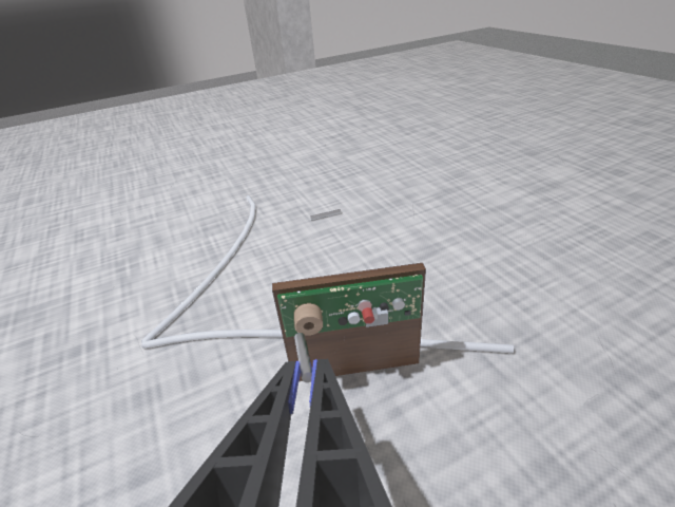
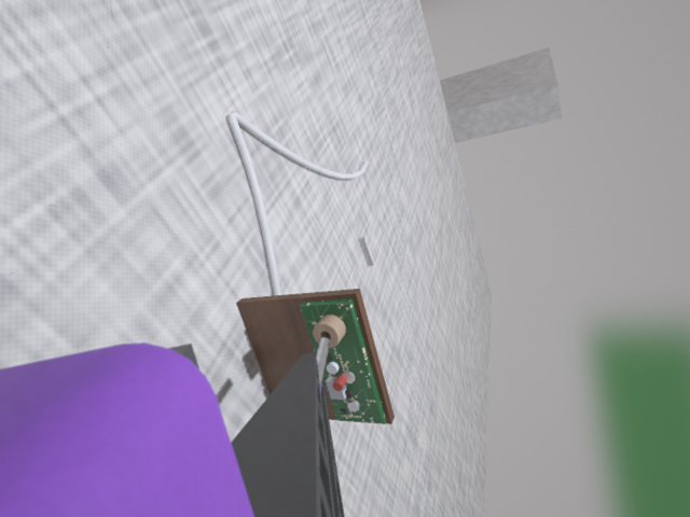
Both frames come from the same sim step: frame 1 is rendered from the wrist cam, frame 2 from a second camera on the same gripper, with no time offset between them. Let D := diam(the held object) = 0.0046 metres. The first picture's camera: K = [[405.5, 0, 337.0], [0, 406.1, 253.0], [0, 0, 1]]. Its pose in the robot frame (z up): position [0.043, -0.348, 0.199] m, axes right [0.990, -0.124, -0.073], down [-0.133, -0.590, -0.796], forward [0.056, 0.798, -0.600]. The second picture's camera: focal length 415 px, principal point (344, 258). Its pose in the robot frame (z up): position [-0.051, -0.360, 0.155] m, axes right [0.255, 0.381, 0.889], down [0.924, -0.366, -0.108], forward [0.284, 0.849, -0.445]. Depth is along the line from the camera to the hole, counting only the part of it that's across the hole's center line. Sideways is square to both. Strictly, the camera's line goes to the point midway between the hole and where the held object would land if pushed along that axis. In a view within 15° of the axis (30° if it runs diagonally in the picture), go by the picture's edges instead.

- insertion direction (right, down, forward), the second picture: [0.38, -0.37, 0.85]
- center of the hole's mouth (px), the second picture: (325, 336)
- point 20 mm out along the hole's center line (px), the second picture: (305, 360)
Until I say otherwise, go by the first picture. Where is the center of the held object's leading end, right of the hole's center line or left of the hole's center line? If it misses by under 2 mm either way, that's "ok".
left
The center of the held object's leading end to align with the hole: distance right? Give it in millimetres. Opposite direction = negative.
+4.5
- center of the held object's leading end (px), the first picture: (300, 337)
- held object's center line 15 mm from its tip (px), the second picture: (319, 364)
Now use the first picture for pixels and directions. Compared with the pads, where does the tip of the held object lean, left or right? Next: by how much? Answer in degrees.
left, 10°
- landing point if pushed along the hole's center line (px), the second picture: (335, 328)
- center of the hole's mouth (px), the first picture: (309, 326)
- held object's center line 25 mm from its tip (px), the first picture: (306, 370)
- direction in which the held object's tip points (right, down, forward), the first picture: [-0.19, -0.33, 0.93]
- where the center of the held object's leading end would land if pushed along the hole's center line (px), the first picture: (298, 317)
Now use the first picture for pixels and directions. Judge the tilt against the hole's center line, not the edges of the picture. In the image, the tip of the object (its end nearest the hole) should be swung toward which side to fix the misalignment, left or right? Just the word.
right
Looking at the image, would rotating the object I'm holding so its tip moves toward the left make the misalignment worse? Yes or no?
Yes
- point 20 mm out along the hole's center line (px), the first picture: (312, 359)
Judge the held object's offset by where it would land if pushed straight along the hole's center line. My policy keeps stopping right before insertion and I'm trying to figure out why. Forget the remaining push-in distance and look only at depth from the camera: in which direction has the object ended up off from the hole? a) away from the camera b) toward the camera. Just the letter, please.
b
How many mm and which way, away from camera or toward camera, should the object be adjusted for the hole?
6.4 mm away from the camera.
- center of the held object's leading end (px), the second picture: (324, 342)
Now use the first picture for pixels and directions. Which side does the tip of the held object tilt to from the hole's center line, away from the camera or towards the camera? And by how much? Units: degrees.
away, 17°
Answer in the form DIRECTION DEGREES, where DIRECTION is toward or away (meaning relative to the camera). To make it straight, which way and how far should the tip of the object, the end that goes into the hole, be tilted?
toward 17
